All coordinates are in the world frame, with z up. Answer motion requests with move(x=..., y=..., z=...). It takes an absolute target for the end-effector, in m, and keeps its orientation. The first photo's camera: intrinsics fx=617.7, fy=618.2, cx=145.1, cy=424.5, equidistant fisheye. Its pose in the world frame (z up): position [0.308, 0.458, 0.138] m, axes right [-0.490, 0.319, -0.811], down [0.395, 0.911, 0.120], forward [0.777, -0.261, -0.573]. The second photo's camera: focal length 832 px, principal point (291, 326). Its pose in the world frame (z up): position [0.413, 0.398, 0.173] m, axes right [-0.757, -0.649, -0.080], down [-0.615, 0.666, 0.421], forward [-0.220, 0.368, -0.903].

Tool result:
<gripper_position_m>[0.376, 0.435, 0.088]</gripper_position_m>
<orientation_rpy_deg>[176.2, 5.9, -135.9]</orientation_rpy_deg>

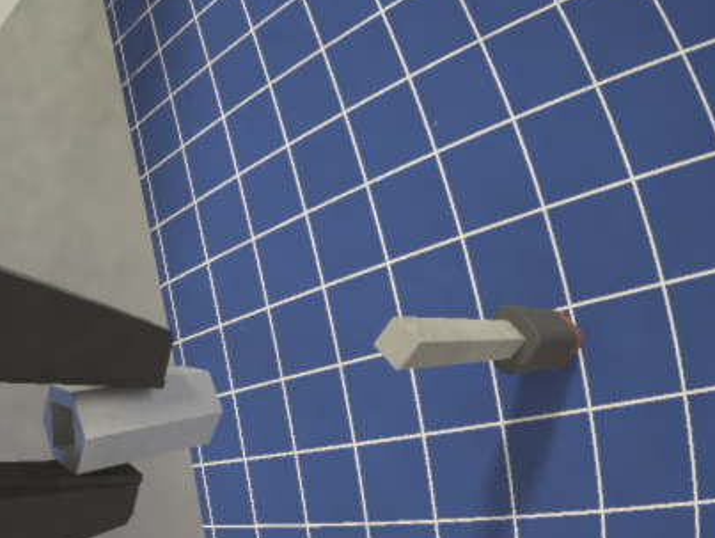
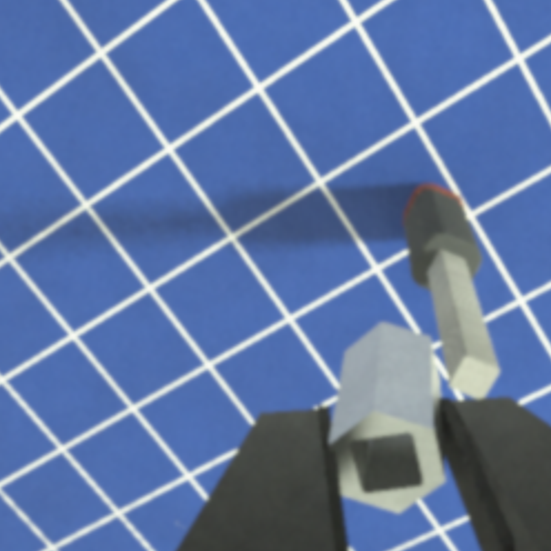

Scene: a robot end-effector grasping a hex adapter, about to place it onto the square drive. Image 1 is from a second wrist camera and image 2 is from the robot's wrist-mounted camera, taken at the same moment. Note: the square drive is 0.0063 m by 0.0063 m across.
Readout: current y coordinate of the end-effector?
0.435
